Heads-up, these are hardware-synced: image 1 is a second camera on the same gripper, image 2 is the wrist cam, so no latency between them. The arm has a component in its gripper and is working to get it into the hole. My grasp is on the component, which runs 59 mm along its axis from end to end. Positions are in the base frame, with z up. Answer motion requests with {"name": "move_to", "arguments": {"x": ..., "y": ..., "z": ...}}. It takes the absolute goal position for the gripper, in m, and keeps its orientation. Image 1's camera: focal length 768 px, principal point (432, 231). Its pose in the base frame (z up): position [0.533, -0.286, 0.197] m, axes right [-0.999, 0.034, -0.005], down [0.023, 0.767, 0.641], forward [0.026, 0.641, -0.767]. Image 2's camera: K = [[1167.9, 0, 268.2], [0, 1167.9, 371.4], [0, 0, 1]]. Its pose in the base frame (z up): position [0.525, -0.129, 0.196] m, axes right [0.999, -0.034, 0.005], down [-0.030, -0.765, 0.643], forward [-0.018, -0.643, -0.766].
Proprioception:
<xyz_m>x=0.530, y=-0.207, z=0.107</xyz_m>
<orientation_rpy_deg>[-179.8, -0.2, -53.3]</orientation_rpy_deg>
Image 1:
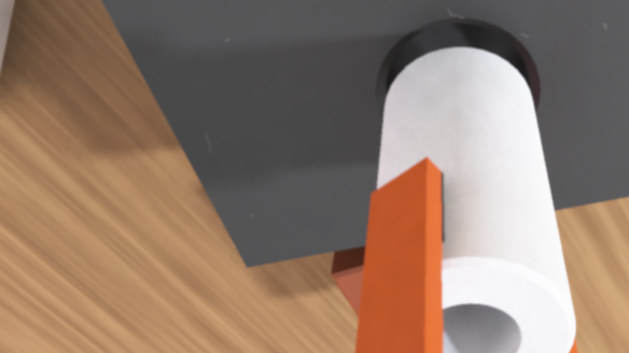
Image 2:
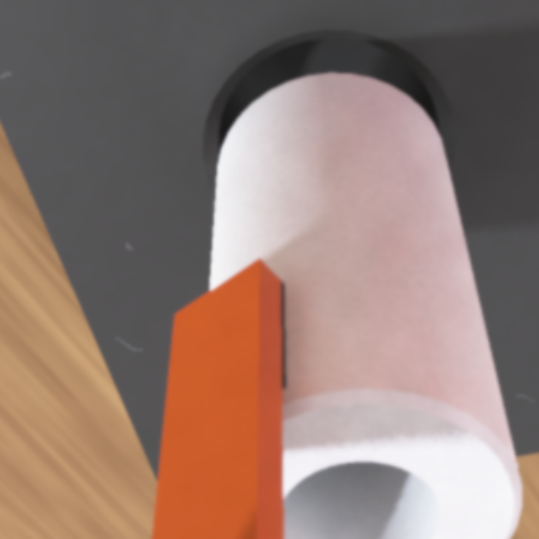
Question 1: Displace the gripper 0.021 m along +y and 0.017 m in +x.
{"name": "move_to", "arguments": {"x": 0.547, "y": -0.186, "z": 0.107}}
